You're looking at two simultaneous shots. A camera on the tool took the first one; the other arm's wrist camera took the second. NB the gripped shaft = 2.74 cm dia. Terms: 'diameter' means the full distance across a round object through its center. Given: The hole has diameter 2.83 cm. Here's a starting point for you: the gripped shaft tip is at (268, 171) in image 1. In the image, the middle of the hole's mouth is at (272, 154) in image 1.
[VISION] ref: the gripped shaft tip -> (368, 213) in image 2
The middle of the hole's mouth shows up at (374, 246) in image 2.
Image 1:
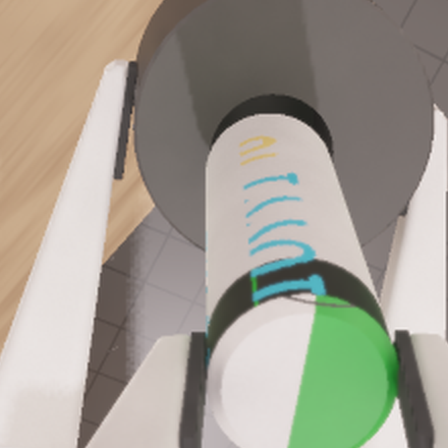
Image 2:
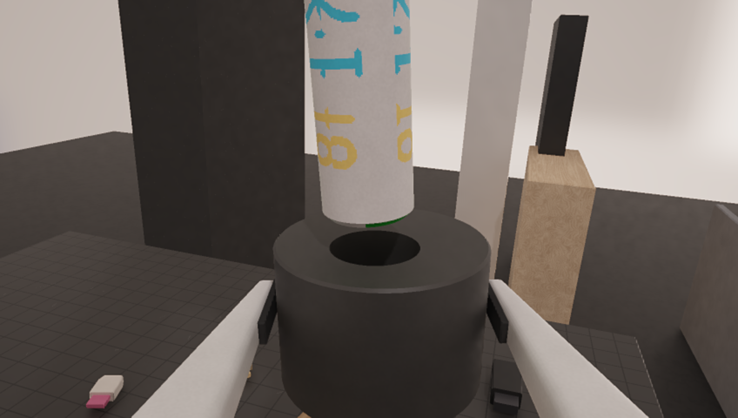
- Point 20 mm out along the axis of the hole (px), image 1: (282, 181)
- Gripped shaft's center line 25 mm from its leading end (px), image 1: (275, 211)
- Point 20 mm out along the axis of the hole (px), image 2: (374, 184)
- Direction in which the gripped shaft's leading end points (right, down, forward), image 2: [0.05, 0.94, 0.34]
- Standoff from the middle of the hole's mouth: 11 mm
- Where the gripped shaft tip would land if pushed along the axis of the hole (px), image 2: (368, 247)
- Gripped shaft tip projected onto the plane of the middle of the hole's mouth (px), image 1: (263, 156)
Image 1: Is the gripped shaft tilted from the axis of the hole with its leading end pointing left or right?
Right
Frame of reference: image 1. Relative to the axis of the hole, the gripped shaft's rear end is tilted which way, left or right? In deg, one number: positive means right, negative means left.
-3
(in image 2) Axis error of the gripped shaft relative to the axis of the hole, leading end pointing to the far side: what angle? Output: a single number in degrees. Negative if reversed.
1
